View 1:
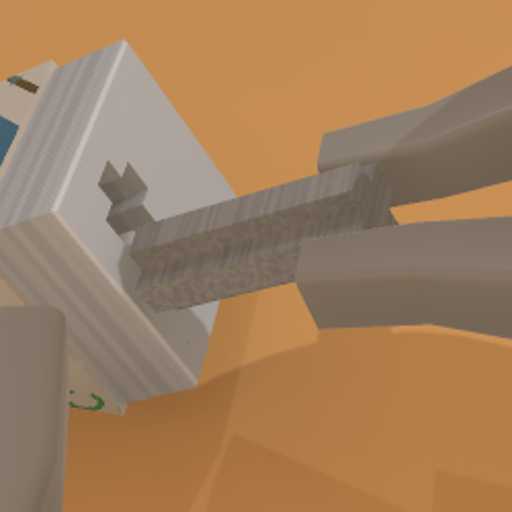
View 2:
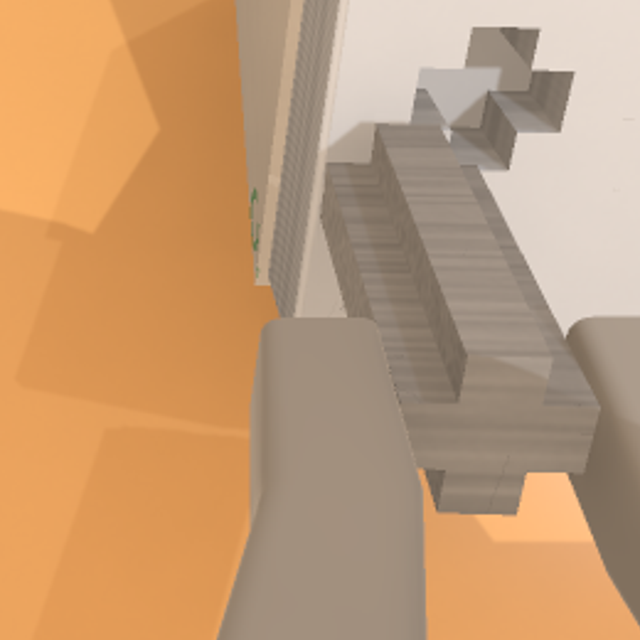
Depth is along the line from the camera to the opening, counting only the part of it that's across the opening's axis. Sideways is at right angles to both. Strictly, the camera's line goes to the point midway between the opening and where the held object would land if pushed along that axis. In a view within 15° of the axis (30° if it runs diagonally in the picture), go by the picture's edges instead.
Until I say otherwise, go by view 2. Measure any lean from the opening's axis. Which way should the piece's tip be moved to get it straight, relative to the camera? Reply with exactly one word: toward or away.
toward

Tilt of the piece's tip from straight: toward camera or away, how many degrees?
Away, 1.5°

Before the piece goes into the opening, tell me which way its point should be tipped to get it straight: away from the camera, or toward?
Toward

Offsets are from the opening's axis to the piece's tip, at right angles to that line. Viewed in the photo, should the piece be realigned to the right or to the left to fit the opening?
Right

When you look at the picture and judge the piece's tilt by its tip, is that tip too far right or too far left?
The tip is too far right.

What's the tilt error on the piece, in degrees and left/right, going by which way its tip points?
2.2° right

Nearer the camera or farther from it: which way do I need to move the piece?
Nearer the camera.

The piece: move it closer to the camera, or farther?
Closer

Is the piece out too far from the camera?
Yes
